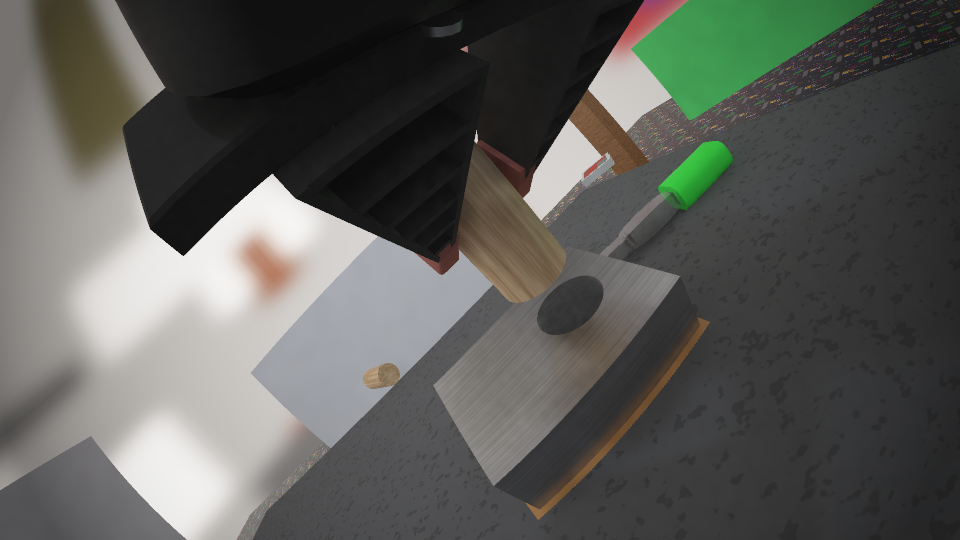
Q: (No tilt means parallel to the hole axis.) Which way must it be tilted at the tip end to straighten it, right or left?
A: left

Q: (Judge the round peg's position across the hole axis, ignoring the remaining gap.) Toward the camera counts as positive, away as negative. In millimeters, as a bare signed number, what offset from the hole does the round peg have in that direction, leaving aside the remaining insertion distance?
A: -5.8

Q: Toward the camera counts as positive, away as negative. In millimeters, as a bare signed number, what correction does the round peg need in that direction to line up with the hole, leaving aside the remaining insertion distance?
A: 5.8

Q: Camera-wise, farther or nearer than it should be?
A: Farther

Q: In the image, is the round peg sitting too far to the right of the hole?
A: No
